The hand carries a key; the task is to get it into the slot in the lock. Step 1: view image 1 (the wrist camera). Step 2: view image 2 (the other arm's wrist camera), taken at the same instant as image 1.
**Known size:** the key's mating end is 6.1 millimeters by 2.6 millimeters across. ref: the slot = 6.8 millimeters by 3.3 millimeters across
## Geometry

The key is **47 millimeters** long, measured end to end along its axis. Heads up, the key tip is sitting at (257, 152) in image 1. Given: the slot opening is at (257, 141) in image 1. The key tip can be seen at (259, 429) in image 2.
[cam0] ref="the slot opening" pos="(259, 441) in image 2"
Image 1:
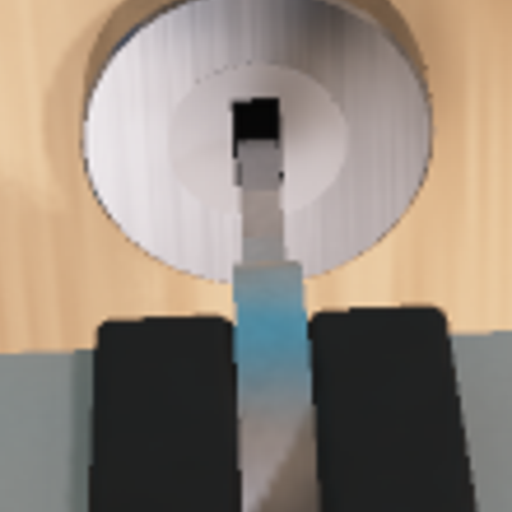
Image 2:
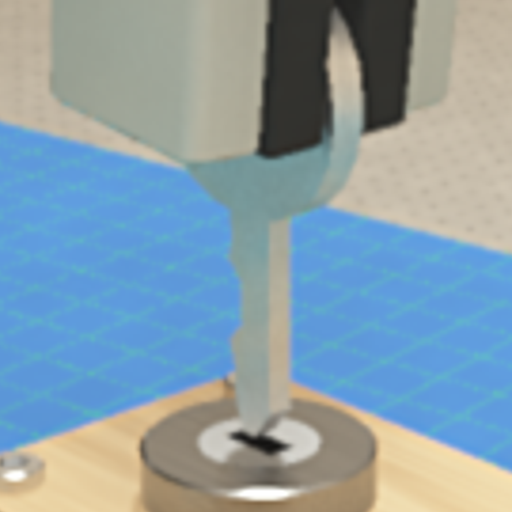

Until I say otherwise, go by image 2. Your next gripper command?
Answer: It's lined up and straight, so push it straight in.

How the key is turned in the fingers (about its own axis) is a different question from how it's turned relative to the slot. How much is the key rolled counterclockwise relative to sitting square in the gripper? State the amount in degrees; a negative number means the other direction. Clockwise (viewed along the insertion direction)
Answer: 0
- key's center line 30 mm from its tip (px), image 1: (274, 440)
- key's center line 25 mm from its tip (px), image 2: (257, 191)
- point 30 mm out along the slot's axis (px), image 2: (257, 154)
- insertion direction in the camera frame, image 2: [-0.04, 0.92, 0.40]
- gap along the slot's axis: 1.3 mm
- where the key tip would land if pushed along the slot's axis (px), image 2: (259, 441)
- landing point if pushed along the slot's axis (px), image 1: (257, 141)
